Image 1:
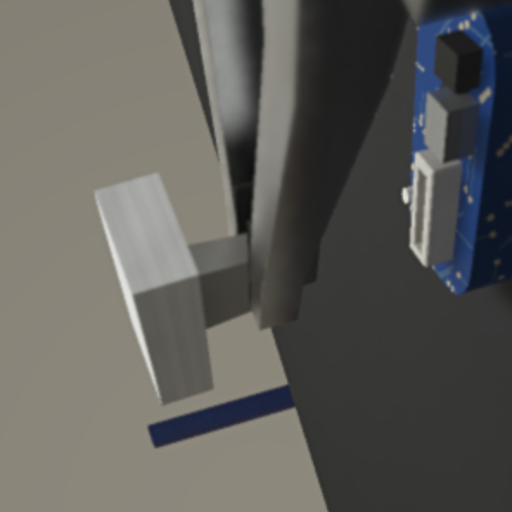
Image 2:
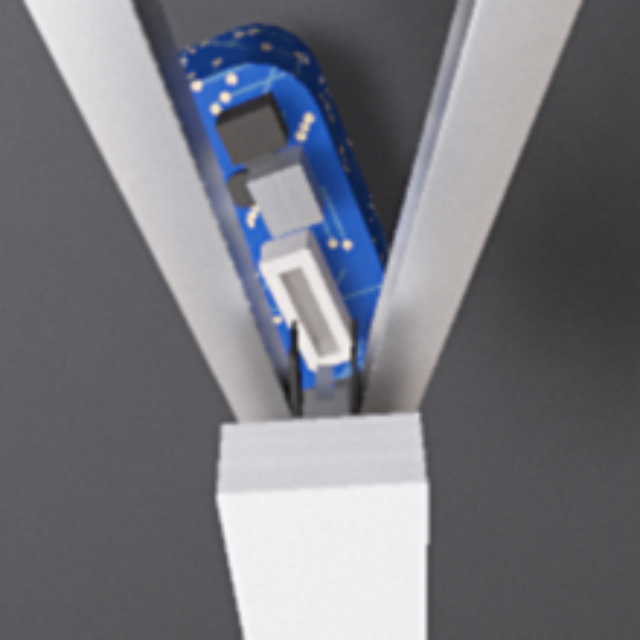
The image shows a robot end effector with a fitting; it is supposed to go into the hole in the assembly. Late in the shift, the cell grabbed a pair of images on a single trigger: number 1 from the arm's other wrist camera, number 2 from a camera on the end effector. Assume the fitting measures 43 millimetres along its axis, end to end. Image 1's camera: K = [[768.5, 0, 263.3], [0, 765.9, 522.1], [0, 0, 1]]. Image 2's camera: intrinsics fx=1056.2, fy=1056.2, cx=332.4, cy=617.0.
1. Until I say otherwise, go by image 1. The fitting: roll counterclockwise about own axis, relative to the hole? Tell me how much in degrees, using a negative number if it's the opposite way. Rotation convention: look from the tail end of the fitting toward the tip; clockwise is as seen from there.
-18
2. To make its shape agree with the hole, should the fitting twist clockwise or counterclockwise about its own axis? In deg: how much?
Counterclockwise, 18 deg
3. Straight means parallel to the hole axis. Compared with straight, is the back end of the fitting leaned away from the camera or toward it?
Toward the camera
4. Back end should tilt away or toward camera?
away
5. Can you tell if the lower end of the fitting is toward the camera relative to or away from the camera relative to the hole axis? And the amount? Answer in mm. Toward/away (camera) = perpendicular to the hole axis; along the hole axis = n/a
Toward, 2.7 mm
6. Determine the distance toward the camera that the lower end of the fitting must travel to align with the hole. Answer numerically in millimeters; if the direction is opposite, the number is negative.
-2.7
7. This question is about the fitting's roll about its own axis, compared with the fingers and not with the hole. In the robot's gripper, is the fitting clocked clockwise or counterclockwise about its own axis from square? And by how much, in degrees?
Counterclockwise, 1 deg
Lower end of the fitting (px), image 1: (317, 253)
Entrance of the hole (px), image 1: (420, 212)
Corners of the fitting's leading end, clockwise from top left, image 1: (317, 223), (321, 232), (316, 280), (312, 271)
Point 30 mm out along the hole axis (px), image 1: (294, 247)
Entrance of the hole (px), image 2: (310, 314)
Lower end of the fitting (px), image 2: (327, 405)
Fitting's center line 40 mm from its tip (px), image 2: (332, 590)
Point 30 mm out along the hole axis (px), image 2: (304, 425)
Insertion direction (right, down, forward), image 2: [0.02, -0.78, 0.63]
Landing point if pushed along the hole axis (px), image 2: (330, 309)
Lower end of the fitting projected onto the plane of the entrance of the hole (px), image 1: (426, 222)
